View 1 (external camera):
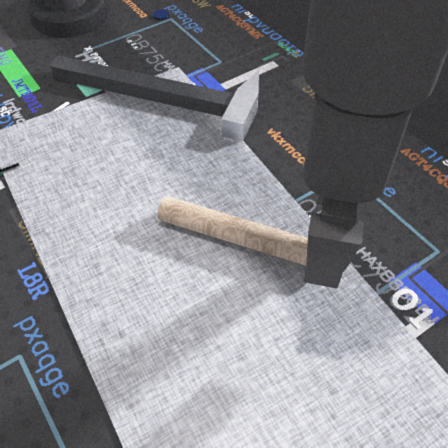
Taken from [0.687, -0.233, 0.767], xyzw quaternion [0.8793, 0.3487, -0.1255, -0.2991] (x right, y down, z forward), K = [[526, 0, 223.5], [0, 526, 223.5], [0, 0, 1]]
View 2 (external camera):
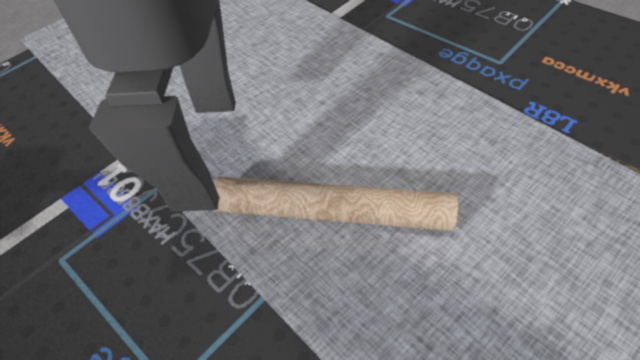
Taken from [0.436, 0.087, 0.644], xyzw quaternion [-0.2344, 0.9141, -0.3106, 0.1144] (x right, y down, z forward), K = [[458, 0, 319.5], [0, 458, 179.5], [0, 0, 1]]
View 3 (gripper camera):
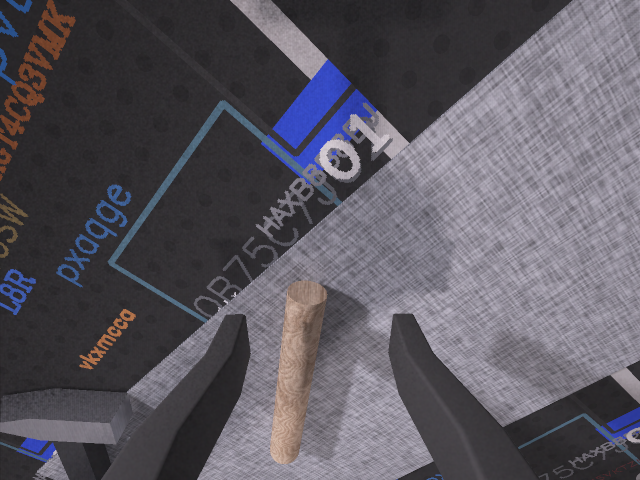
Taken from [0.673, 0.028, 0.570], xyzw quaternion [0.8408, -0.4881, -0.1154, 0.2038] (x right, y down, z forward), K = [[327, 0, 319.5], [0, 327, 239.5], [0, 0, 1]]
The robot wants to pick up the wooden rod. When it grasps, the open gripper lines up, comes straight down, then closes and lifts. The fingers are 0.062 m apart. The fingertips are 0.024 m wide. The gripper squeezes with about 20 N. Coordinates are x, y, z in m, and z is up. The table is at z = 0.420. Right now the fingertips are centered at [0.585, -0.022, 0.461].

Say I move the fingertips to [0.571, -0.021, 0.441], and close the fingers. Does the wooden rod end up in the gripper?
No.

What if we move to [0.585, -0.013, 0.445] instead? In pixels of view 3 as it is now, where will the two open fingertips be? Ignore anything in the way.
[237, 302] and [367, 302]

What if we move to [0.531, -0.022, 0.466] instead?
[201, 414] and [328, 413]
